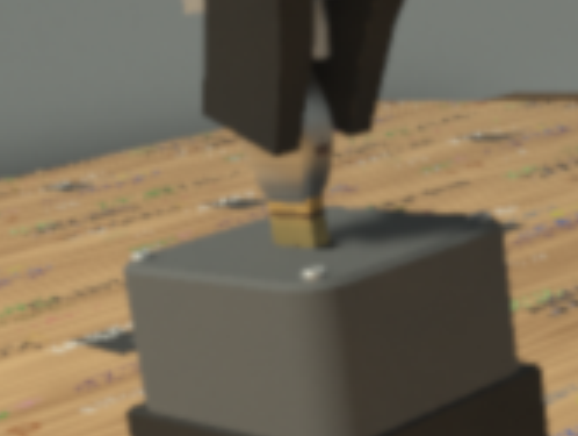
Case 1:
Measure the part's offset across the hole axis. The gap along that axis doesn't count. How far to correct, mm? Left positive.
-3 mm
